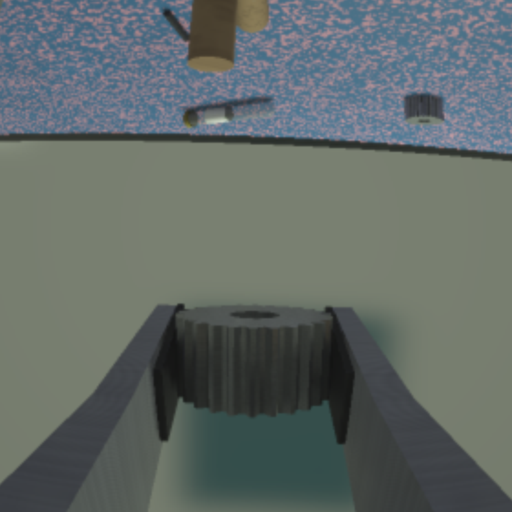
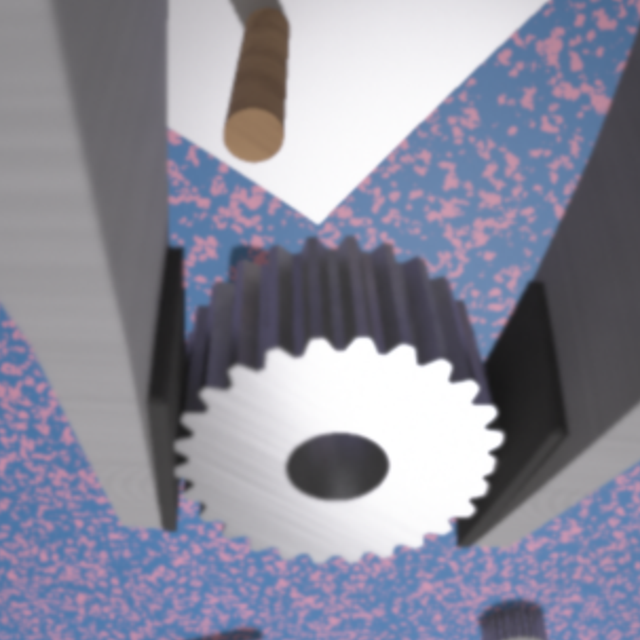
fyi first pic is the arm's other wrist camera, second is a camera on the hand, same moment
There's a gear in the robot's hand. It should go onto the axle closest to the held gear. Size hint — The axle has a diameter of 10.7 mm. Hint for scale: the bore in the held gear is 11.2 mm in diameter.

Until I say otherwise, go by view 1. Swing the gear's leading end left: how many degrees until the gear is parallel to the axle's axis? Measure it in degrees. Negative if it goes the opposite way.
-1
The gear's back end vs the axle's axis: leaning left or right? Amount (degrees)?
Right, 1°
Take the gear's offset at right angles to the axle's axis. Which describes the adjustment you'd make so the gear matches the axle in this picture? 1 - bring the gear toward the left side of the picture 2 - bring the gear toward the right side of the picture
1
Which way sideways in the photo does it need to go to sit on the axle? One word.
left
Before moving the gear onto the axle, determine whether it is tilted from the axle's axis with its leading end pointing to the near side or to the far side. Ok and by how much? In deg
Far side, 1°
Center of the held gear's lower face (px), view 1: (254, 314)
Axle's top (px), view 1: (210, 64)
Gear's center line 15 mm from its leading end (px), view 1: (253, 379)
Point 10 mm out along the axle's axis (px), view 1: (207, 106)
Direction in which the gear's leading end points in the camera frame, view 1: [0.02, -1.00, 0.04]
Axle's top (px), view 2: (253, 136)
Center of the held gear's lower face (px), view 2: (331, 357)
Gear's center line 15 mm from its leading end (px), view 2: (337, 449)
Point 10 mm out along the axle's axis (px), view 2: (250, 162)
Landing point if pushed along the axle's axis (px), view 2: (324, 148)
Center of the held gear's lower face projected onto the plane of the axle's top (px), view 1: (264, 67)
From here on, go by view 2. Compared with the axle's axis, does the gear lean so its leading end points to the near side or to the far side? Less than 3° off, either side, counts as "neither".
neither
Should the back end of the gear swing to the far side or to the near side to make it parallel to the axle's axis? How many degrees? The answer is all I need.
Far side, 1°
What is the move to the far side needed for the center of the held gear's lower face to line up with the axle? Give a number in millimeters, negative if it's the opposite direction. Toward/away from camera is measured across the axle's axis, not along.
-1.7
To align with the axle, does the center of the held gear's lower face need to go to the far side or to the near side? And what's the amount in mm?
Near side, 1.7 mm
